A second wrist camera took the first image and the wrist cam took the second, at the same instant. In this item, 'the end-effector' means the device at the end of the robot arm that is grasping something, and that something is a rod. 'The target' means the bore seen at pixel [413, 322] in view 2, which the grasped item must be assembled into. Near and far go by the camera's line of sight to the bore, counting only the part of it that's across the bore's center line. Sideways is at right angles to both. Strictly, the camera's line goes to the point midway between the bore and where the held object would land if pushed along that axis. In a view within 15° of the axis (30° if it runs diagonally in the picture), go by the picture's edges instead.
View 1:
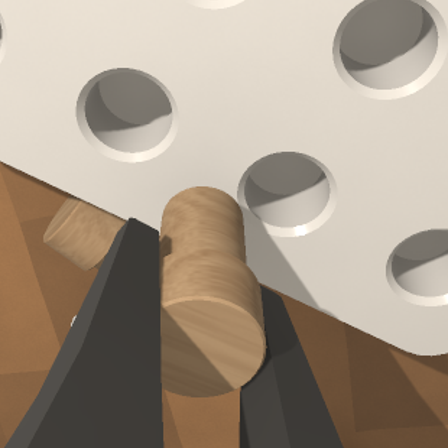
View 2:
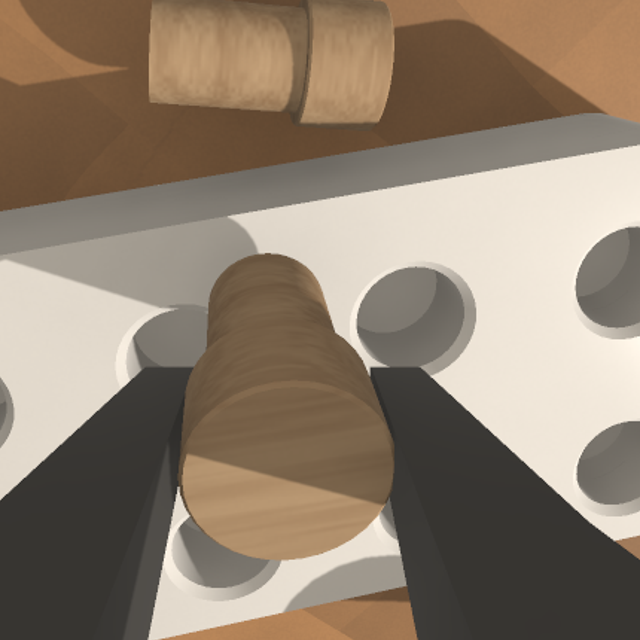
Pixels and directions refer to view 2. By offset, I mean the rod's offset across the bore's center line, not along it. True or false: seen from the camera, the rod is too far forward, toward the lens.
True

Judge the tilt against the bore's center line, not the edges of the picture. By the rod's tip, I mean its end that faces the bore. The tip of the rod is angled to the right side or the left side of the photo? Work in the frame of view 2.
It is angled to the right side.

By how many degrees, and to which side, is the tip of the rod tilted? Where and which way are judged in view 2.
3.5° to the right

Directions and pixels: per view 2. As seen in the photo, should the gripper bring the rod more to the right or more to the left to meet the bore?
It should bring it more to the right.
